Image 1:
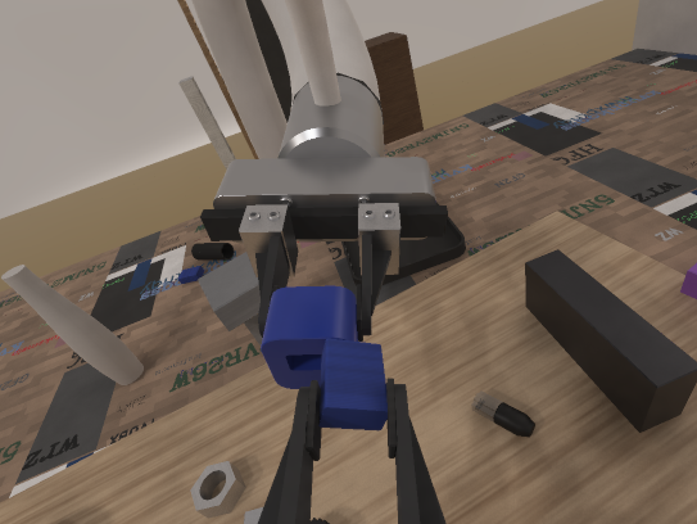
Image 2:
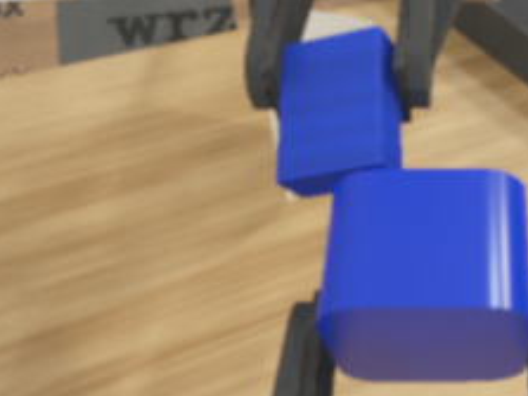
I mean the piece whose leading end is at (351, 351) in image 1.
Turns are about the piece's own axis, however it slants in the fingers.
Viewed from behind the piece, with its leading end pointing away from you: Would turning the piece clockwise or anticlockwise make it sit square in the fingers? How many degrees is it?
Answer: anticlockwise, 16°
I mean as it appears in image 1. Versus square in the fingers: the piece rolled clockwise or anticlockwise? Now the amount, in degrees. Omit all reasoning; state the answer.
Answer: clockwise, 16°
